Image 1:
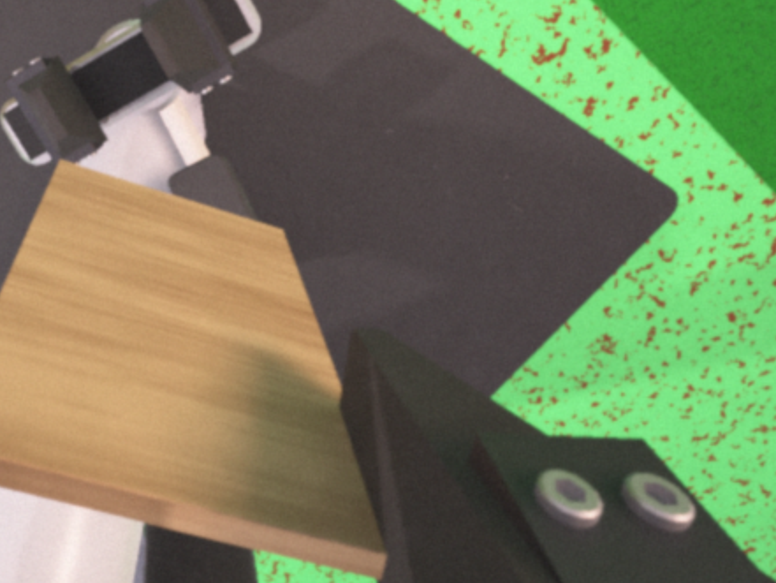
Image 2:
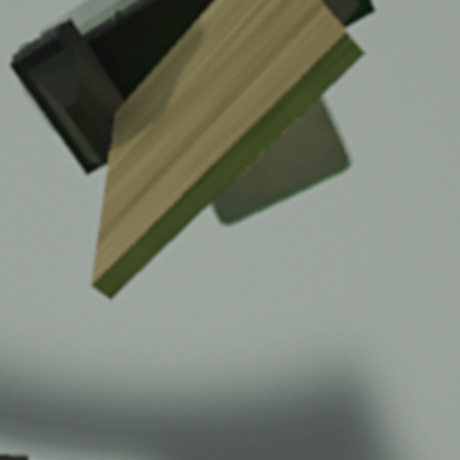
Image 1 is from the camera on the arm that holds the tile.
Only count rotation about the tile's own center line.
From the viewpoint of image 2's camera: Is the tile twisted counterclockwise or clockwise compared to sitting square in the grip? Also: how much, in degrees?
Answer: counterclockwise, 17.8°

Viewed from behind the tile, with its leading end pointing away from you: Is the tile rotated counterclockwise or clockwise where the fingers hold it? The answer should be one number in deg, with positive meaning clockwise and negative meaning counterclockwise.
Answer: 17.8

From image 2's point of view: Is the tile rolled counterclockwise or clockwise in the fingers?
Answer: counterclockwise
